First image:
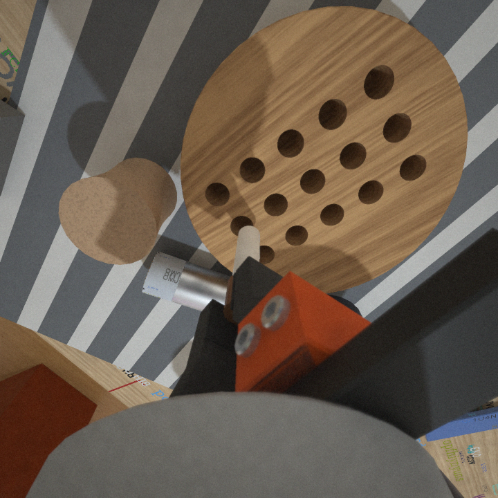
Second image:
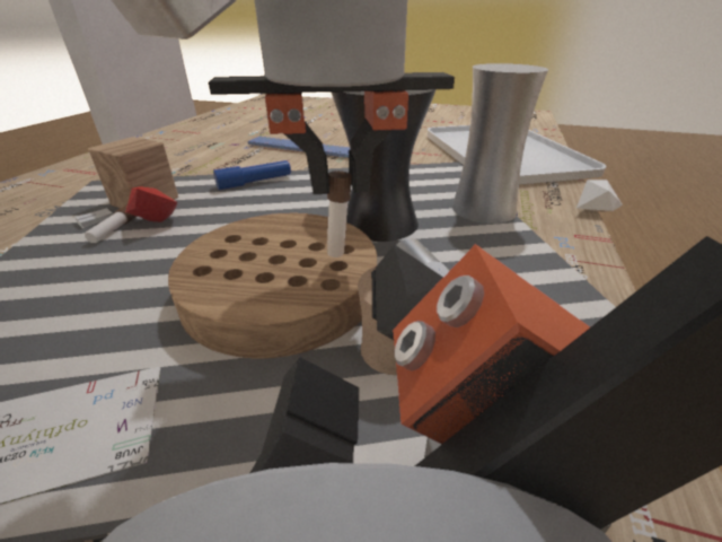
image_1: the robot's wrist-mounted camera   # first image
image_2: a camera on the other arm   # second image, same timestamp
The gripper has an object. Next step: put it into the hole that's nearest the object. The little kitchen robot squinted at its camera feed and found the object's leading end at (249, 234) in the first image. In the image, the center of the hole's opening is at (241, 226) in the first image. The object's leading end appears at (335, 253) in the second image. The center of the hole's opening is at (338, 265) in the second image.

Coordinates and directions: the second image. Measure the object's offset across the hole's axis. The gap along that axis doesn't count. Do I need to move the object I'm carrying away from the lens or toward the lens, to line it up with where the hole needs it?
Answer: I need to move it toward the lens.

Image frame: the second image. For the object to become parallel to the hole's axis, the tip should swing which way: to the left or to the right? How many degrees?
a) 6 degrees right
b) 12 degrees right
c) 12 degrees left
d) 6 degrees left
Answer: a

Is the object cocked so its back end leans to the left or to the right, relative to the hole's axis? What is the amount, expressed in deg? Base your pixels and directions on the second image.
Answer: 6 degrees right

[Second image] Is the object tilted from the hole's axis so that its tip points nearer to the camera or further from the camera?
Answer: nearer

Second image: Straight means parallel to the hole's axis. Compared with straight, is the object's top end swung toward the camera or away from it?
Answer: The top end is swung away from the camera.

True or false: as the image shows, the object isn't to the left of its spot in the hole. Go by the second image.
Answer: False
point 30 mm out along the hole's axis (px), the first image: (239, 257)
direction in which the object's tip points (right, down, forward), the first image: [0.04, -0.57, 0.82]
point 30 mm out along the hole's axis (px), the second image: (336, 222)
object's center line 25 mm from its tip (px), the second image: (337, 216)
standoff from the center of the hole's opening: 6.9 mm
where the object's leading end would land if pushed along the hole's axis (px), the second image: (335, 262)
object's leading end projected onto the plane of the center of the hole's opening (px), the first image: (249, 228)

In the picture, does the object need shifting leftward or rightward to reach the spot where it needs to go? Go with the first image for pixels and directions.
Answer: It needs shifting leftward.

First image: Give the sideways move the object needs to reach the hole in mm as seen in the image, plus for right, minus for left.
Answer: -3.8 mm
